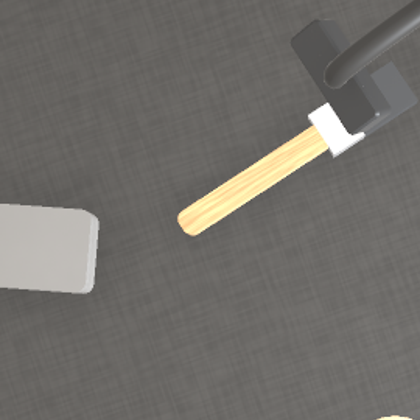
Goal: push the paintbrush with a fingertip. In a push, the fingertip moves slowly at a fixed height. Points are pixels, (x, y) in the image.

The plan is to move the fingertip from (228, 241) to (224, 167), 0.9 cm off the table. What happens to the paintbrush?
It slides, and turns clockwise by about 25° (seen from above).
